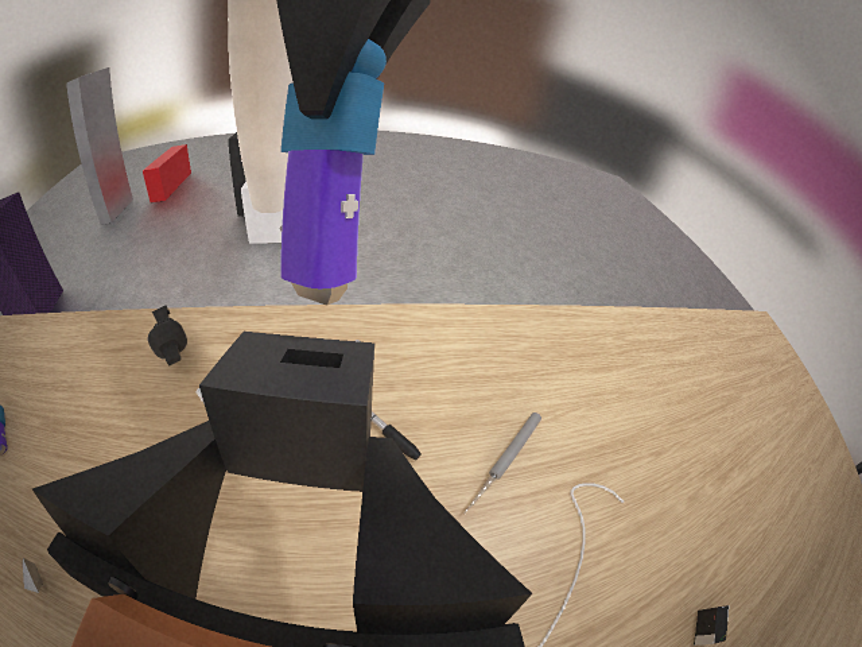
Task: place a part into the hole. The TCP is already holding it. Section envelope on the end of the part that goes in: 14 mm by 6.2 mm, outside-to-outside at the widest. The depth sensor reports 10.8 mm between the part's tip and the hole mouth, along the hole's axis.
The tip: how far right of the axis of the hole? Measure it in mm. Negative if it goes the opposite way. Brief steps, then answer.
Tip at (318, 297), hole at (312, 358)
Gap along the axis ≈ 10.8 mm
Pushed straight in, it lands at (318, 336)
Its miss has a component of 6.8 px right
Scale that way ≈ 3.92 px/mm
Offset = 6.8 / 3.92 = 1.7 mm
Final answer: +1.7

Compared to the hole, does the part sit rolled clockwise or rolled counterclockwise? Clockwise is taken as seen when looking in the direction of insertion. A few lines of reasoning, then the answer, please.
Across its tip, its midline runs from (304, 293) to (333, 303)
Matched to the hole, that would run from (299, 296) to (337, 299)
So it's rolled about 30° clockwise
Final answer: Clockwise

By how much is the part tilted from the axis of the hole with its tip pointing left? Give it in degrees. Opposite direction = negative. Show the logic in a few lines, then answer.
Tip at (318, 297)
30 mm back along its center line: (323, 176)
If it were straight, that would be at (323, 176)
The difference has a component of 0.0 px left
At about 4.29 px/mm, that's 0.0 / 4.29 = 0.0 mm
Its tail end leans asin(0.0 / 30) = 0° that way
Final answer: 0

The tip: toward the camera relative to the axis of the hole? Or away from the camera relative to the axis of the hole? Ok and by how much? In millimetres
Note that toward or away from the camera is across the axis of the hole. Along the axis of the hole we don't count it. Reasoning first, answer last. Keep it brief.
Tip at (318, 297), hole at (312, 358)
Gap along the axis ≈ 10.8 mm
Pushed straight in, it lands at (318, 336)
Its miss has a component of 21.7 px away from the camera
Scale that way ≈ 1.94 px/mm
Offset = 21.7 / 1.94 = 11.2 mm
Final answer: 11.2 mm away

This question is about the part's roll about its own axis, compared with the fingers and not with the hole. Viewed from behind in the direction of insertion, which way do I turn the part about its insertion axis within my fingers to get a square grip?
Anticlockwise

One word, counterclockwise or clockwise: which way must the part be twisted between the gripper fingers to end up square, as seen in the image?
counterclockwise

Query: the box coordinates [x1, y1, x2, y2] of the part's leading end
[298, 291, 339, 305]

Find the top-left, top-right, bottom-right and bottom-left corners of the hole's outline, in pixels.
(287, 348), (343, 353), (339, 368), (280, 362)

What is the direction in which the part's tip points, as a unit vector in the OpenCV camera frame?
[-0.13, 0.90, 0.41]

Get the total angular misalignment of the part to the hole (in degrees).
0

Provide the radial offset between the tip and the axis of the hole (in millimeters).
11.3
